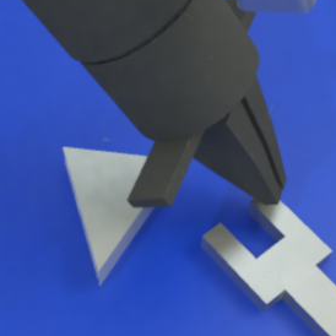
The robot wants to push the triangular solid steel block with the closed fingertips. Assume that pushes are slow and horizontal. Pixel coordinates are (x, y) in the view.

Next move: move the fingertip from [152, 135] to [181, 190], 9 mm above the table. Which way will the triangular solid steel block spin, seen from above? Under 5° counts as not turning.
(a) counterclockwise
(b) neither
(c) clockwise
c
